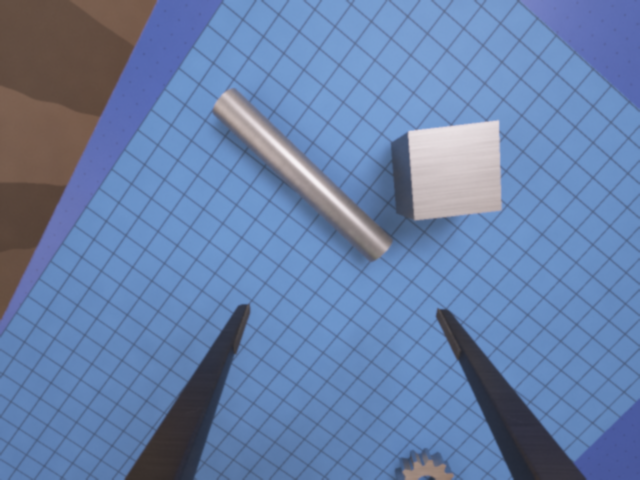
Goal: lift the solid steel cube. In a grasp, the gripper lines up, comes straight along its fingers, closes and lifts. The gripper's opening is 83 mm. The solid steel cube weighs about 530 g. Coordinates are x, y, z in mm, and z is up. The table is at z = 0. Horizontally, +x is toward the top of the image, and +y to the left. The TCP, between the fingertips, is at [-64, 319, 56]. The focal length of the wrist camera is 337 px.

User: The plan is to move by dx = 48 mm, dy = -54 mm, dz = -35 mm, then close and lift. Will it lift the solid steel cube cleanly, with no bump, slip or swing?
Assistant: Yes

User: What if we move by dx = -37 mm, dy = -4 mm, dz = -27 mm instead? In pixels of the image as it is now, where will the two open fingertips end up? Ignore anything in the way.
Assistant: [271, 356] and [424, 359]
